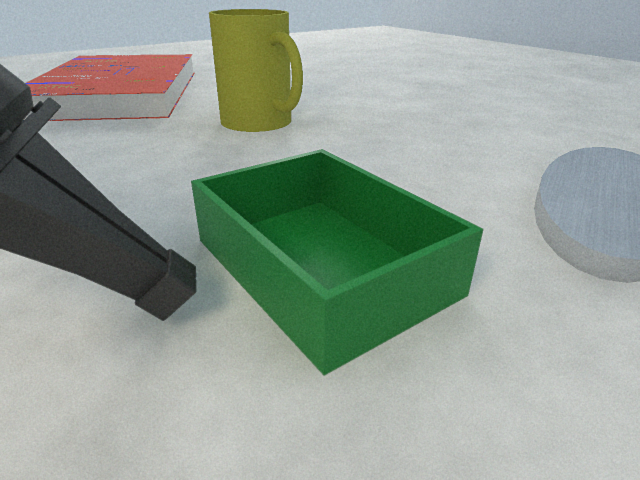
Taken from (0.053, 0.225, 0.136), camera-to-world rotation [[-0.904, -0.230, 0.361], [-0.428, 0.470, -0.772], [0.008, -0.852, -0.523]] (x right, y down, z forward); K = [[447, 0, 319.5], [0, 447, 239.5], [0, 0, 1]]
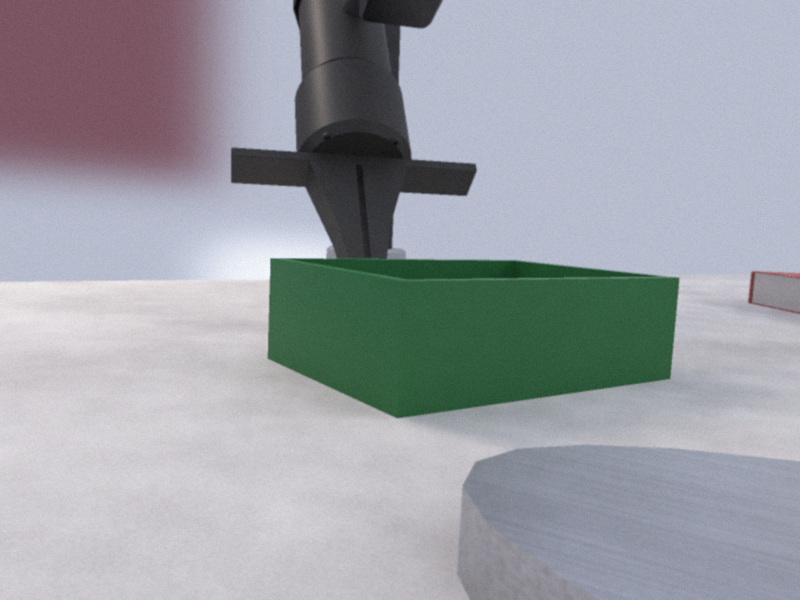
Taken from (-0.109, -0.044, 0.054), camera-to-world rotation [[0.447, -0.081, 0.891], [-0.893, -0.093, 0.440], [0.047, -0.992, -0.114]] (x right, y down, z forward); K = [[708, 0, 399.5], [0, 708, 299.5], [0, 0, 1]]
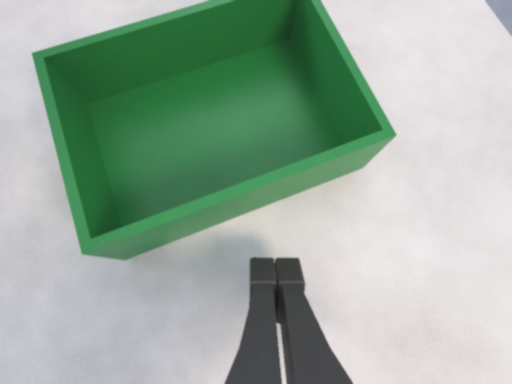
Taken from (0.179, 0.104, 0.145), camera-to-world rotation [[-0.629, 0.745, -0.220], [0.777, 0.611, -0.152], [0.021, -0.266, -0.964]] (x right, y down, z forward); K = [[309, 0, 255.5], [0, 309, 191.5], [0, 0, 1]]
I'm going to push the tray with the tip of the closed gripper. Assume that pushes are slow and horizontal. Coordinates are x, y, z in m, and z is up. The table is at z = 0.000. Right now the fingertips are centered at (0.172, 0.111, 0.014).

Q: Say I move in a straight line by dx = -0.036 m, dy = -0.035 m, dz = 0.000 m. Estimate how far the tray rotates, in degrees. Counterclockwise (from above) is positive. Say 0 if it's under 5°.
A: 9

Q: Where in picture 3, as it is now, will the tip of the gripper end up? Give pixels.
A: (261, 162)

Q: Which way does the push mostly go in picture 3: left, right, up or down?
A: up

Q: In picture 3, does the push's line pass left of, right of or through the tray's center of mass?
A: Right of it

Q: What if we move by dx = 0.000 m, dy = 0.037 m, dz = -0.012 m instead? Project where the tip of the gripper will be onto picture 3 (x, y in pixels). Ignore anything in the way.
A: (339, 333)
